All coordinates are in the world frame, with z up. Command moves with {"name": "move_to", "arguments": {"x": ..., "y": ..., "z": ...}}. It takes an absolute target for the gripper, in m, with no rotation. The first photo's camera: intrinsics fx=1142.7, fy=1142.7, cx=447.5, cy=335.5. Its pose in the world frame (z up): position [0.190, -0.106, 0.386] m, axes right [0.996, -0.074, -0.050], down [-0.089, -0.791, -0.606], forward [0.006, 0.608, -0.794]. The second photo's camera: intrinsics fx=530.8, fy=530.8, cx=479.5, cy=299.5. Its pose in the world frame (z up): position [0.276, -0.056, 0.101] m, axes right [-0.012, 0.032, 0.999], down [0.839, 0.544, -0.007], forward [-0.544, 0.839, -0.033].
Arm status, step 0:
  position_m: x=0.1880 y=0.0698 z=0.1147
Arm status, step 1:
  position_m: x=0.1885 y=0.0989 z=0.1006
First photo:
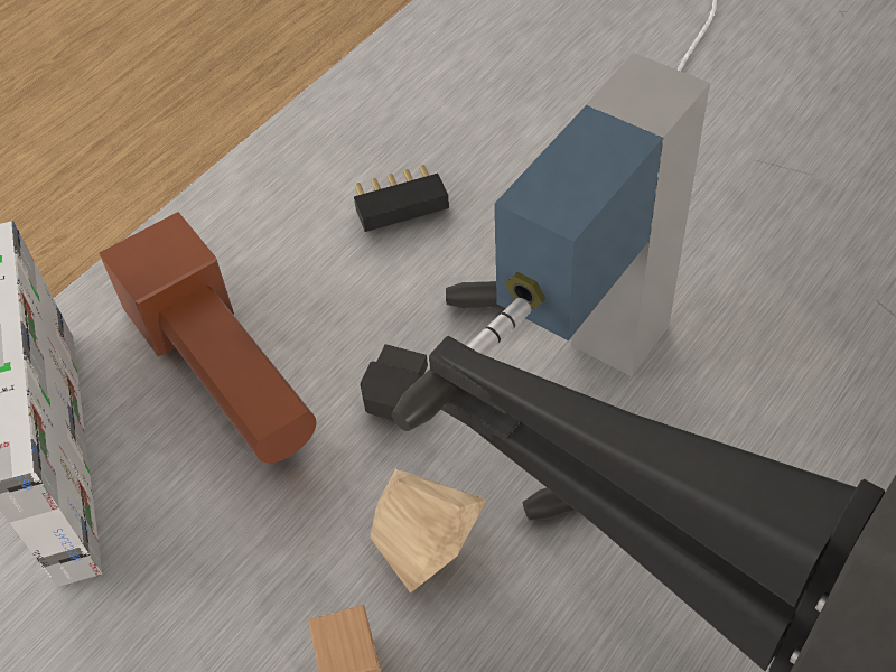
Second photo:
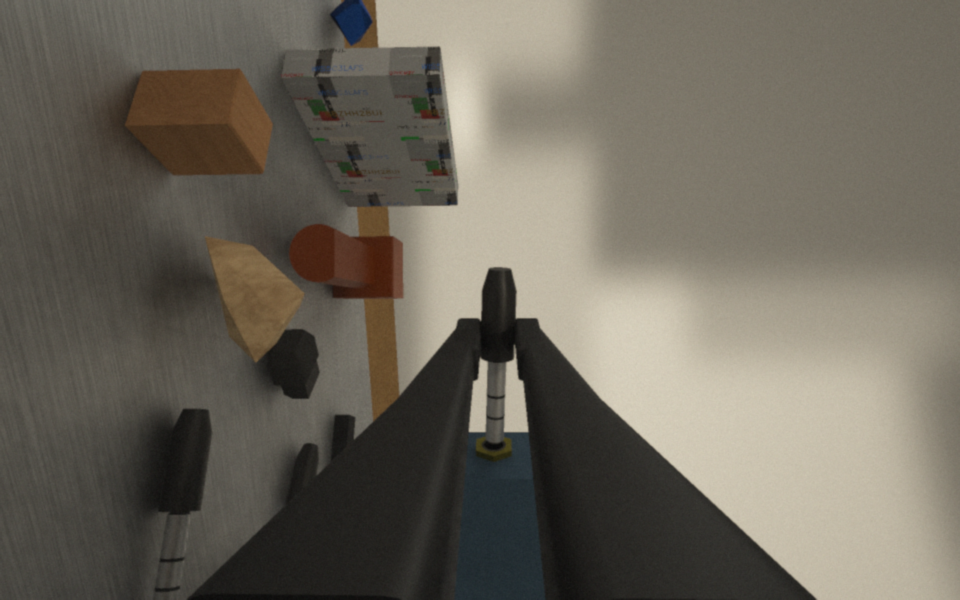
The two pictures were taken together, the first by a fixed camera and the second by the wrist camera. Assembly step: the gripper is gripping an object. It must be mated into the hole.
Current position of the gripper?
x=0.1885 y=0.0989 z=0.1006
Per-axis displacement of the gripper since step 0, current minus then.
x=0.0005 y=0.0291 z=-0.0141
